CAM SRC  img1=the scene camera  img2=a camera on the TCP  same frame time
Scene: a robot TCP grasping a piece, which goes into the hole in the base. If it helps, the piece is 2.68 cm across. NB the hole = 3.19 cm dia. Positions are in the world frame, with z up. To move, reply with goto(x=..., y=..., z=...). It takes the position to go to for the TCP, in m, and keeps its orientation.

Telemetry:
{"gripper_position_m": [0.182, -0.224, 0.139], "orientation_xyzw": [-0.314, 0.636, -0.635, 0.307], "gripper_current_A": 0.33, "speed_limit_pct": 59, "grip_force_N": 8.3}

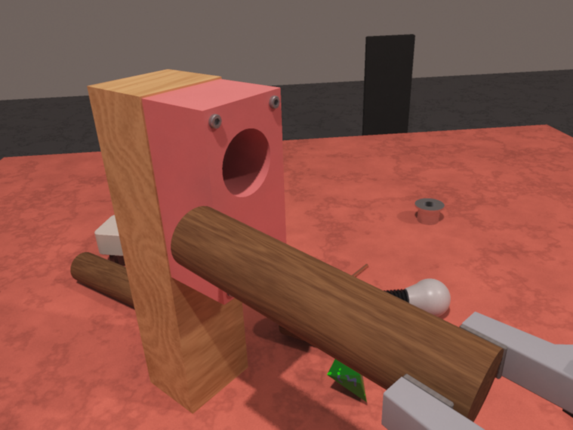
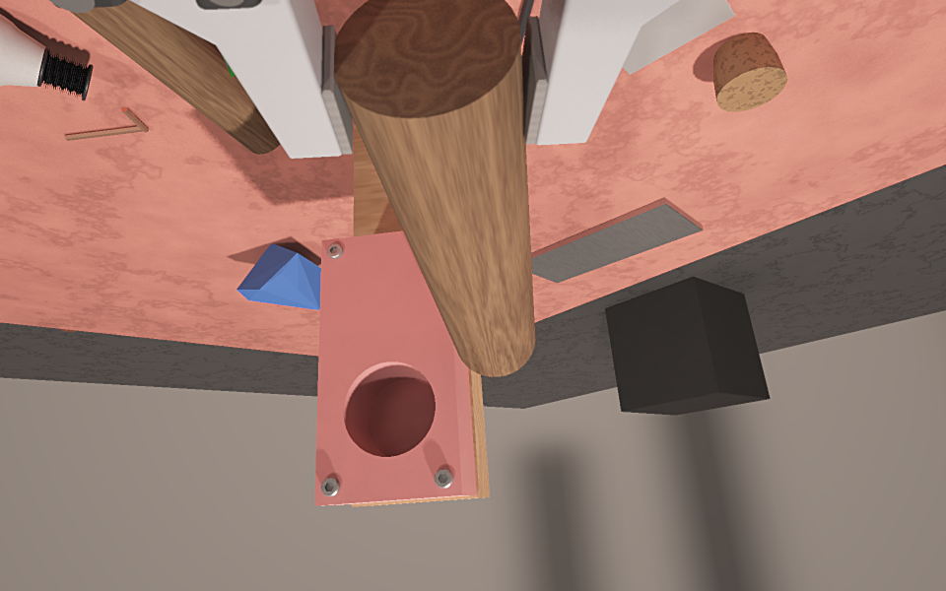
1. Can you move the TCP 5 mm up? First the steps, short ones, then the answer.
Now at [0.182, -0.224, 0.139]
Move by [0.000, 0.000, 0.005]
x: 0.182 + 0.000 = 0.182
y: -0.224 + 0.000 = -0.224
z: 0.139 + 0.005 = 0.144
=> goto(x=0.182, y=-0.224, z=0.144)
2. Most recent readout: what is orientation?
[-0.314, 0.636, -0.635, 0.307]
